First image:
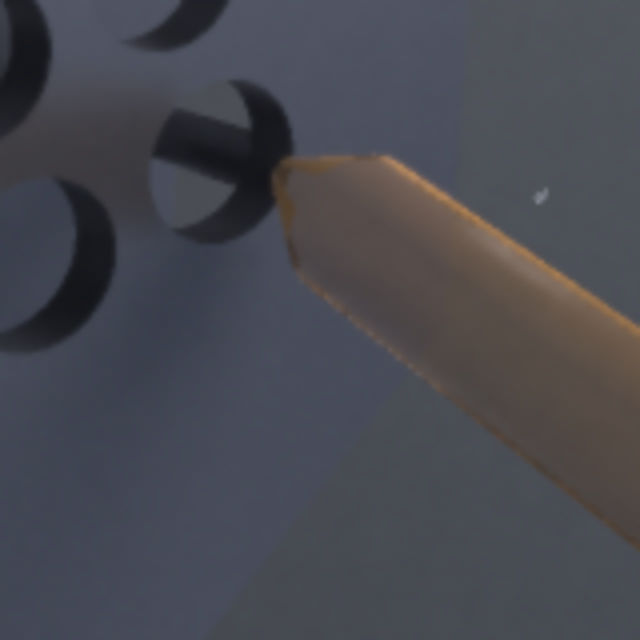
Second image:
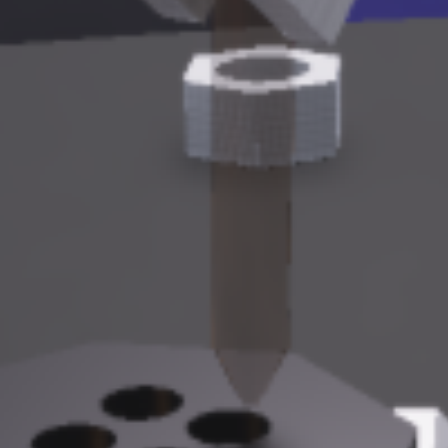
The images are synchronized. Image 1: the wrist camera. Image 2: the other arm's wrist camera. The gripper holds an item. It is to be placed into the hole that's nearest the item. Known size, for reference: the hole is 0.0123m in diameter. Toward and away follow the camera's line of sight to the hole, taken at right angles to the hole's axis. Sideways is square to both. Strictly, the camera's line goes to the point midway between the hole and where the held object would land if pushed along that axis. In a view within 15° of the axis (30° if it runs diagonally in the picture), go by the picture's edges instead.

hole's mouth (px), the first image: [223, 161]
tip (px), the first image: [287, 174]
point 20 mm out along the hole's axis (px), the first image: [391, 216]
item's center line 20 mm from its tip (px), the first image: [436, 285]
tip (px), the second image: [250, 401]
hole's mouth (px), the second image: [228, 427]
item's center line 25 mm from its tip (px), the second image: [251, 250]
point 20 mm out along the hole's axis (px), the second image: [224, 296]
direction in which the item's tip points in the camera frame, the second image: [-0.01, 0.78, 0.63]
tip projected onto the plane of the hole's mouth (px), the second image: [250, 422]
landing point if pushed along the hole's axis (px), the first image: [260, 166]
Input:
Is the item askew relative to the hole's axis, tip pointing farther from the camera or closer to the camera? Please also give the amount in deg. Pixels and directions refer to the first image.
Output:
0°
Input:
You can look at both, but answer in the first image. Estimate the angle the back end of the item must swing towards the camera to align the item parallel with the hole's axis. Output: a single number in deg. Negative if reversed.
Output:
0
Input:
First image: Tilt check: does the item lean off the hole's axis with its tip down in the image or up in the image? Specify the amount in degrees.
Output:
11° up
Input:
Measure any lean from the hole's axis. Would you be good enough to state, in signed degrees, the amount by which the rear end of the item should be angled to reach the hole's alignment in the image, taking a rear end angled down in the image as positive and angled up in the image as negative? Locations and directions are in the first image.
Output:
-11°
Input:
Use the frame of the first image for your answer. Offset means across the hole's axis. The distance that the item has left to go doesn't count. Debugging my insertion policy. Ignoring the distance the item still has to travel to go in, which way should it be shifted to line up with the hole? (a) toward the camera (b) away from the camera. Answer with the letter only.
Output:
a
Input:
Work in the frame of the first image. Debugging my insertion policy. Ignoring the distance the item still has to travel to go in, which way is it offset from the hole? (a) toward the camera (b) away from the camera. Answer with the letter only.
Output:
b
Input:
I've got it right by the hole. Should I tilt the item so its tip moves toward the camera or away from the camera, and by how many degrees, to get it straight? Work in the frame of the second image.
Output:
Tip toward the camera, 11°
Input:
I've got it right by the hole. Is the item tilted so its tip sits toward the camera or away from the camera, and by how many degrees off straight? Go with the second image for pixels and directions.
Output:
Tip away from the camera, 11°
